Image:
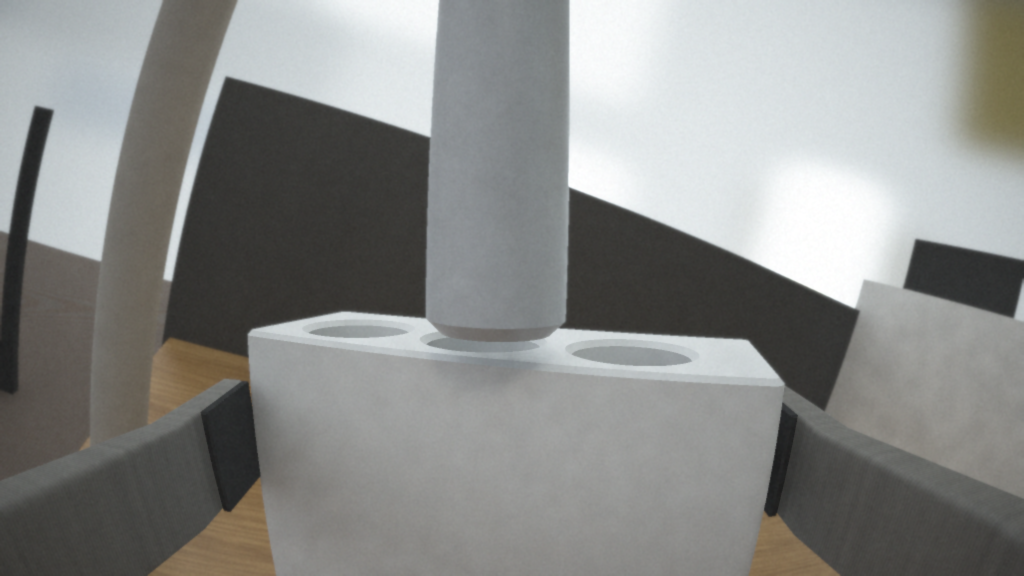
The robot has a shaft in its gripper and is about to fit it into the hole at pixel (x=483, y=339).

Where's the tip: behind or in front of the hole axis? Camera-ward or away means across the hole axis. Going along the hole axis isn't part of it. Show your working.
Tip at (495, 332), hole at (483, 339)
Gap along the axis ≈ 4.3 mm
Pushed straight in, it lands at (494, 362)
Its miss has a component of 22.5 px toward the viewer
Scale that way ≈ 1.25 px/mm
Offset = 22.5 / 1.25 = 18.0 mm
So: in front
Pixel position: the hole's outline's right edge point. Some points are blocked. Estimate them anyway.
(540, 340)
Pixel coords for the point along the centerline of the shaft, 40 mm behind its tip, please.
(502, 55)
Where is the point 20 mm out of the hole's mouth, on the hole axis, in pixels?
(486, 224)
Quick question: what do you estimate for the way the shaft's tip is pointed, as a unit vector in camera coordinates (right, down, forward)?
[-0.02, 1.00, 0.07]
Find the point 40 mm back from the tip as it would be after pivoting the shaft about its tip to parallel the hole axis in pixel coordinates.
(503, 53)
